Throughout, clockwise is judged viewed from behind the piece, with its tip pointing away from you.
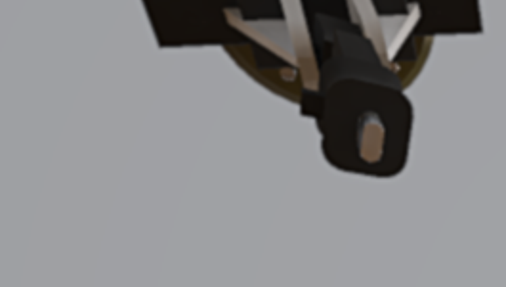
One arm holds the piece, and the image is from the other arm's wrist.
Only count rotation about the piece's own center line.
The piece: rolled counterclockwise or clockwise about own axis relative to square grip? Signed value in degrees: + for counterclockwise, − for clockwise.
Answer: 18.4

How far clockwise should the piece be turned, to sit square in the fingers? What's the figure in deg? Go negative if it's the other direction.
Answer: 18.4
